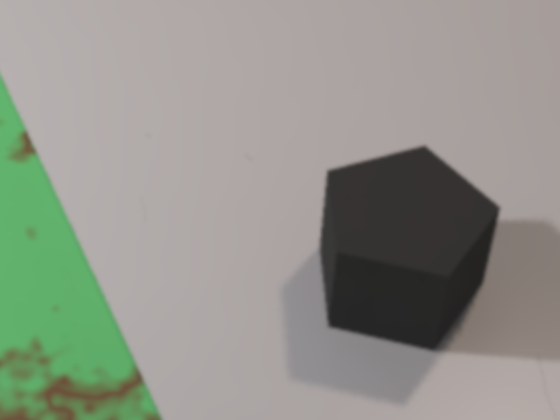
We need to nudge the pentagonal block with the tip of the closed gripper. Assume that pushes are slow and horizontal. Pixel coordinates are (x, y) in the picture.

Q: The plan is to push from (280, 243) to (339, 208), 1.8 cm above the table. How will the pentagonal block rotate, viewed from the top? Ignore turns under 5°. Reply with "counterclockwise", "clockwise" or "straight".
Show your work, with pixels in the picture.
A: In the picture, it goes mostly right.
The center of mass is at (401, 247). Projected to the push's height, it's at (400, 254).
The push's line passes above the center of mass.
Pushing right, above the center of mass, turns it clockwise.
Answer: clockwise
